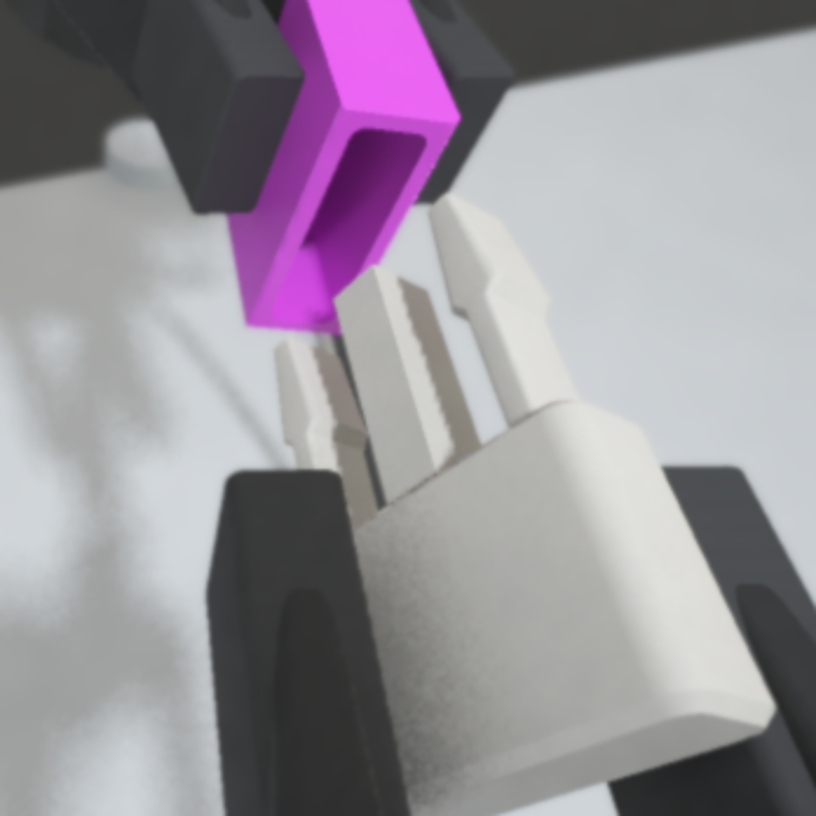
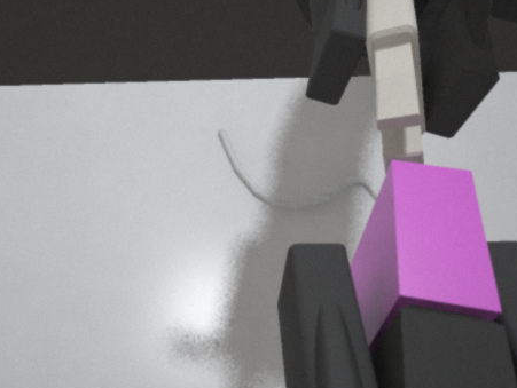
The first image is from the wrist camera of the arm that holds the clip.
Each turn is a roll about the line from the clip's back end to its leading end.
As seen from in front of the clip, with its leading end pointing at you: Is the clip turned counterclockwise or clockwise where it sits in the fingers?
counterclockwise
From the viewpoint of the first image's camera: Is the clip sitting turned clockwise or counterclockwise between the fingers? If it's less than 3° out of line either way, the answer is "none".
clockwise
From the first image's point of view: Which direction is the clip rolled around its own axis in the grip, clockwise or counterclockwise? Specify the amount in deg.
clockwise, 31°
